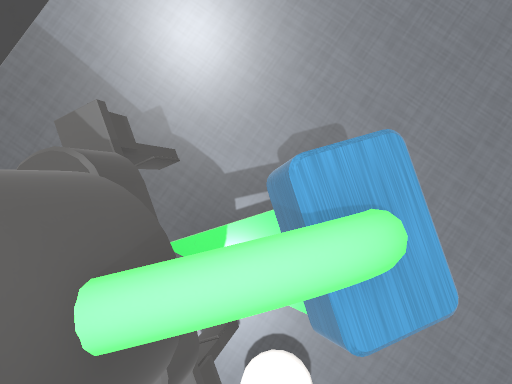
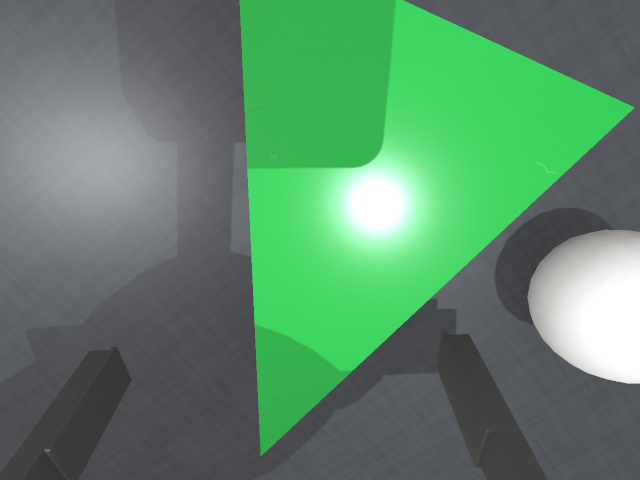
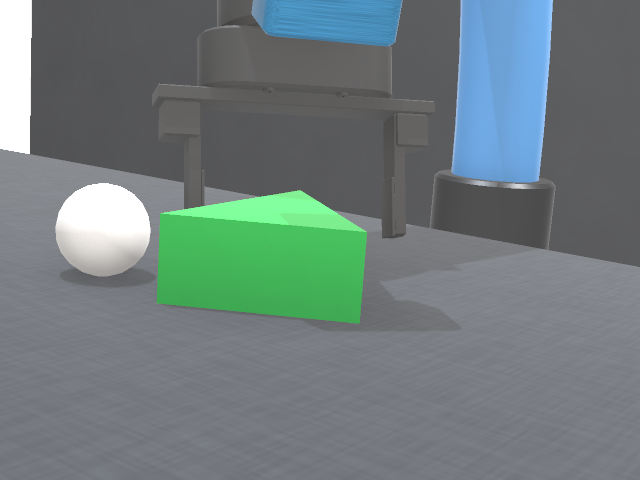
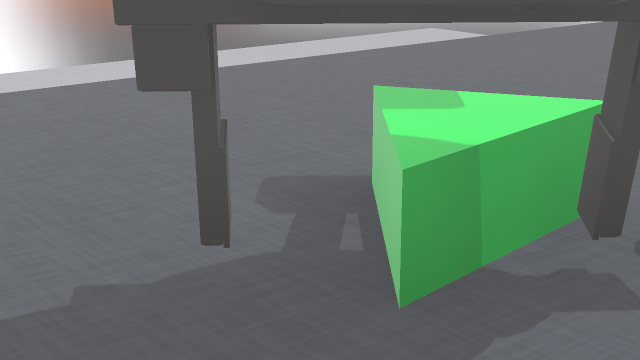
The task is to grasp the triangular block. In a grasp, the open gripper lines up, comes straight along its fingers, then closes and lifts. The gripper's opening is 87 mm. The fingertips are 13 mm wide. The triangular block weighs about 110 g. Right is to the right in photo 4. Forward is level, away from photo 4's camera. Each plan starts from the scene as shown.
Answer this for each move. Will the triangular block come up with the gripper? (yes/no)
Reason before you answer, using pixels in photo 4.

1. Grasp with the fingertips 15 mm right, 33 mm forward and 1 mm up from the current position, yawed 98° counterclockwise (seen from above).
Open fingertips: (410, 149) and (514, 239)
Their height above the table: 15 mm
Way in: a finger hits the triangular block at (445, 94).
Answer: no

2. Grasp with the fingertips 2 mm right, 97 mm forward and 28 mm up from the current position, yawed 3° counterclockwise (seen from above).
Open fingertips: (261, 57) and (517, 53)
Their height above the table: 43 mm
Way in: clear.
Between the pads: nothing. They close 28 mm to the side of it.
Answer: no
